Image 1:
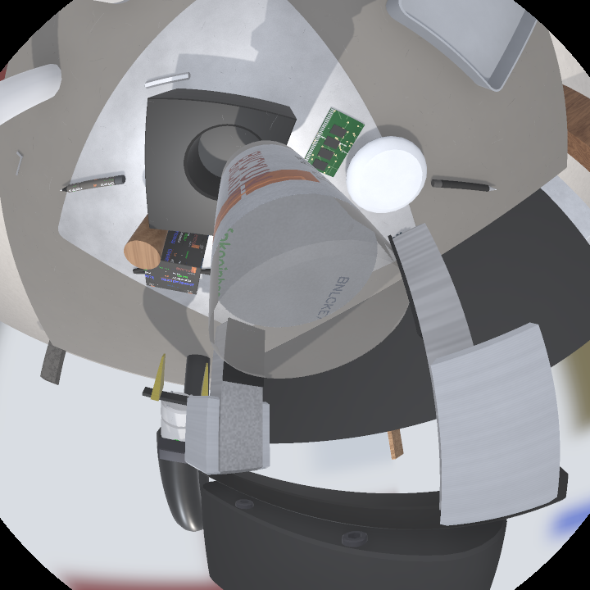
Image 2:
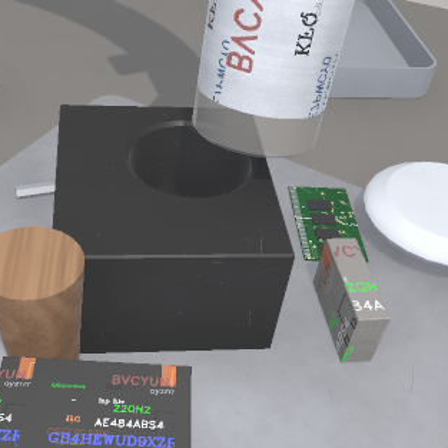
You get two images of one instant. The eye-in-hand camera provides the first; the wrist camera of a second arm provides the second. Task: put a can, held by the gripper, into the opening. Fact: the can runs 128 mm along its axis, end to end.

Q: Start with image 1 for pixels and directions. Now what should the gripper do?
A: Tilt the can's back end 5° left and 10° to the far side, pivoting on its leading end. Shift the can 30 mm left and 2 mm to the near side. Then slide it straight in.
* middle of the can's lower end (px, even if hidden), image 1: x=264, y=181
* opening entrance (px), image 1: x=226, y=165
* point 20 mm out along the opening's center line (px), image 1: x=222, y=176
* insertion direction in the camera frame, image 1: [-0.09, -0.82, 0.56]
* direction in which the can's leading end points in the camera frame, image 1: [-0.22, -0.72, 0.66]
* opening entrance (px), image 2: x=191, y=156
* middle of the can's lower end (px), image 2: x=253, y=133
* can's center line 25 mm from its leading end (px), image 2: x=264, y=81
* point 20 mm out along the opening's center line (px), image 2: x=194, y=120
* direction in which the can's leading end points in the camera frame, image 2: [-0.14, 0.76, 0.63]
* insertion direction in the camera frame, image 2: [-0.08, 0.64, 0.76]
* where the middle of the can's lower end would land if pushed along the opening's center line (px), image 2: x=249, y=157
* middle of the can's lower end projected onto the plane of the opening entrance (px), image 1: x=264, y=173

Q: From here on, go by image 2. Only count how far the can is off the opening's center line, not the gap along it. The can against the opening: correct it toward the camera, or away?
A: toward the camera
